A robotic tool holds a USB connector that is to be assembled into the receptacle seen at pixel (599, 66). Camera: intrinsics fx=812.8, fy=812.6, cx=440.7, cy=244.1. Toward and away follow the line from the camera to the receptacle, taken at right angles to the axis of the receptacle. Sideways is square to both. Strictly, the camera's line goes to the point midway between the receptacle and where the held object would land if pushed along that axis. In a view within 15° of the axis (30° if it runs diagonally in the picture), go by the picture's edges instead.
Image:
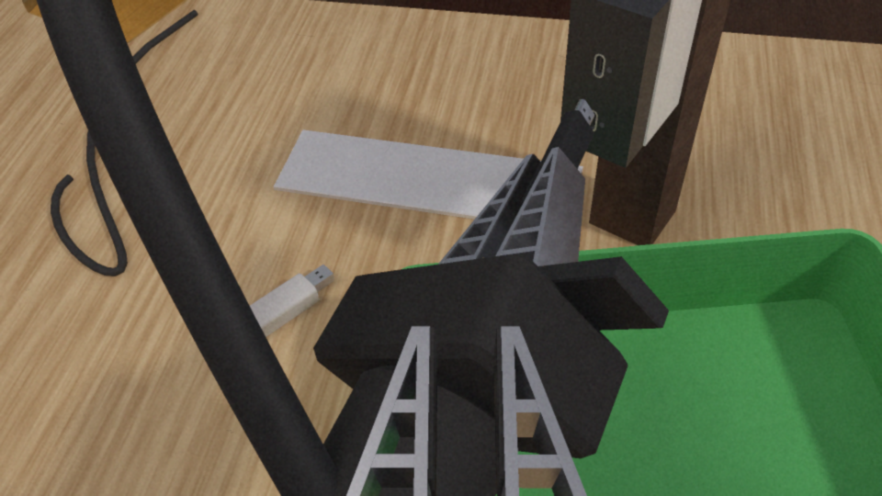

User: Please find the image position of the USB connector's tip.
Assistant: (587, 107)
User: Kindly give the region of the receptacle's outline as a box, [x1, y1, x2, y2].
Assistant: [594, 55, 603, 76]
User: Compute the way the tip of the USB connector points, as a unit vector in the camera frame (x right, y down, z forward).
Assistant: [0.42, -0.78, 0.47]
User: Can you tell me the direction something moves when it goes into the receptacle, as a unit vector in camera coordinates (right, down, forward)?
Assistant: [0.58, -0.64, 0.51]
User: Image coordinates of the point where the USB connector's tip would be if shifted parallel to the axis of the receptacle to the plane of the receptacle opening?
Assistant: (622, 67)
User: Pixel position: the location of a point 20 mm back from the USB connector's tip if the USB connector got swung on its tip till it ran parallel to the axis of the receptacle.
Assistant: (556, 142)
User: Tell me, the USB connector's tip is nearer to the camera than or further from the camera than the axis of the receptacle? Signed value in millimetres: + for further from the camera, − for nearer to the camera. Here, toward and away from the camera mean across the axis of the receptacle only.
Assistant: -6
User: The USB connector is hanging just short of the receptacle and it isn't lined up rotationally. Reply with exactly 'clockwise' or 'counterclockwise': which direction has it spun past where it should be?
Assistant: counterclockwise
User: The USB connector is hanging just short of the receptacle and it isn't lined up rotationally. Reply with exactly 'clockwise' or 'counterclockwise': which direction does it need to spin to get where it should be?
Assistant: clockwise
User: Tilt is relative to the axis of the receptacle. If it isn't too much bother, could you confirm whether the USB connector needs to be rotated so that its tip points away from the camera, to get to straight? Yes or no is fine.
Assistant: Yes
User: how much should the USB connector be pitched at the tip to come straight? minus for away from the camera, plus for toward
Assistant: -2°
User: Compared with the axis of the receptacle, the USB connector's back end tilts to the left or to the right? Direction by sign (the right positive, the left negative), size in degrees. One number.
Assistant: 12
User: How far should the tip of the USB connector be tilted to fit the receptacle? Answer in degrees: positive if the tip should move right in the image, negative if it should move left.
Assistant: +12°
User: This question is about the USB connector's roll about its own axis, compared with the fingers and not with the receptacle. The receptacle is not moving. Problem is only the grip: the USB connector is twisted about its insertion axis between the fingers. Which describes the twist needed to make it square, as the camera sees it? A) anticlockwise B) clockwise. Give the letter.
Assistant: A
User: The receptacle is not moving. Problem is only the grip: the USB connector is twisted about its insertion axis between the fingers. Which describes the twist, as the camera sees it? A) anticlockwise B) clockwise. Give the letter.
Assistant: B
